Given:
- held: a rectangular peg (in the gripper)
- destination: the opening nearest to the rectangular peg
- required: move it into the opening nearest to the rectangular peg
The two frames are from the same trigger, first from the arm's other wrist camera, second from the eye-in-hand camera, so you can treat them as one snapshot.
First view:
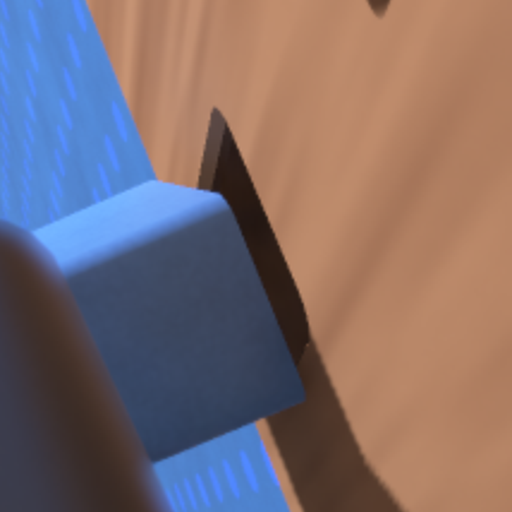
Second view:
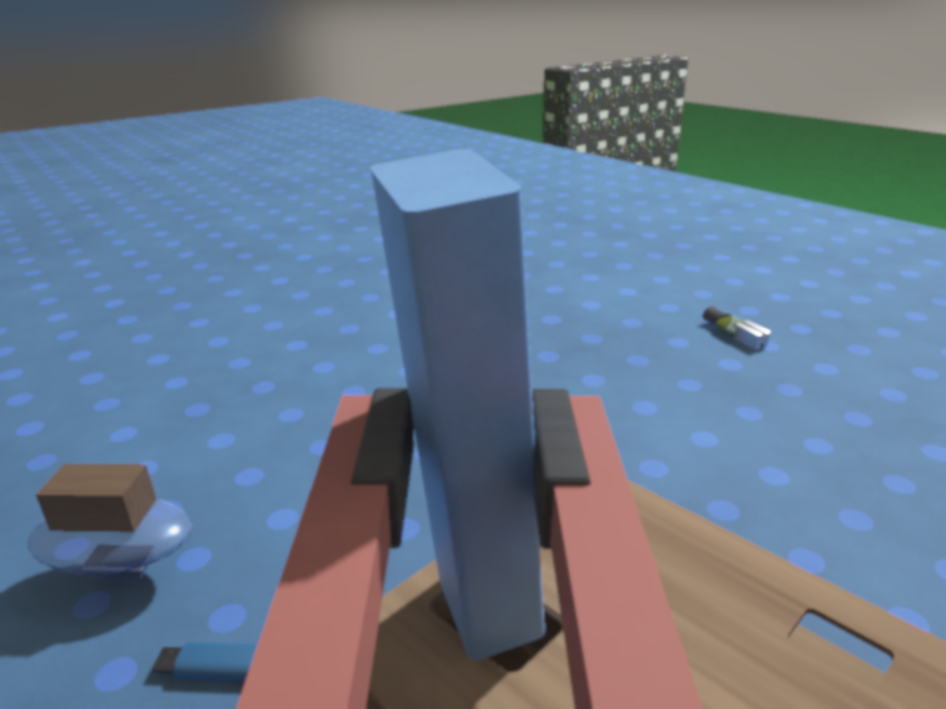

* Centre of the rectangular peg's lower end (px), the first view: (221, 282)
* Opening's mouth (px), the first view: (245, 266)
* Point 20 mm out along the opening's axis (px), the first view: (30, 336)
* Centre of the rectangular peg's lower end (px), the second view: (489, 602)
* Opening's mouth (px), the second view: (497, 614)
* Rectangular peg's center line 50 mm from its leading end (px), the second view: (471, 445)
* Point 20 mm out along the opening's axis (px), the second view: (496, 553)
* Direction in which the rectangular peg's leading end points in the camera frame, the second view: [0.09, 0.85, 0.52]
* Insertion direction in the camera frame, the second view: [0.02, 0.89, 0.47]
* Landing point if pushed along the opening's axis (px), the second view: (489, 608)
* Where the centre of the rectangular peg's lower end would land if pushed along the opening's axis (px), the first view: (242, 275)
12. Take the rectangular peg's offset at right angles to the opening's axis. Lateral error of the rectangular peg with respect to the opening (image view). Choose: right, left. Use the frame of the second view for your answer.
Left
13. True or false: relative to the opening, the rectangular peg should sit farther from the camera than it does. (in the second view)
False
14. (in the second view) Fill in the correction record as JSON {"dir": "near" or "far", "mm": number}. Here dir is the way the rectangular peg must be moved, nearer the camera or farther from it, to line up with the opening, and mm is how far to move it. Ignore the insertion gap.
{"dir": "near", "mm": 1.8}
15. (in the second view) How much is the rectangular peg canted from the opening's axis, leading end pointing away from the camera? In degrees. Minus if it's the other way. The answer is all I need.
4
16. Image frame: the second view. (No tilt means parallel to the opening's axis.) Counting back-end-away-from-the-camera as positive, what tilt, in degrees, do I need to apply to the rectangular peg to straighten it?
4 degrees
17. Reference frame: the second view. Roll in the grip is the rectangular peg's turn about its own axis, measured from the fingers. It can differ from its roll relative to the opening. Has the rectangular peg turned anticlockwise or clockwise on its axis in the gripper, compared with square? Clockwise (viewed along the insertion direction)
Anticlockwise
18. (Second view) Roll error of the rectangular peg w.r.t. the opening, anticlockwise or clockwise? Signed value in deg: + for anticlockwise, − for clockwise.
-26
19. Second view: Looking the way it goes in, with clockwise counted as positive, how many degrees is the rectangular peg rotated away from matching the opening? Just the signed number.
+26
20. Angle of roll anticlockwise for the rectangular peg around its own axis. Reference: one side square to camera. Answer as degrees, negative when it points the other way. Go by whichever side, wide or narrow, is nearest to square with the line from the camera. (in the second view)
14
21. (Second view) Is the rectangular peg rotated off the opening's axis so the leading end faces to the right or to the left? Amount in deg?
Right, 4°
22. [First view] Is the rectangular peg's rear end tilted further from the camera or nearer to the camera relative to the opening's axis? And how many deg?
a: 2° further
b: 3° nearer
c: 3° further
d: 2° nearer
d
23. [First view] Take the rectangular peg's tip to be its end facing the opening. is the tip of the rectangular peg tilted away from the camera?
yes
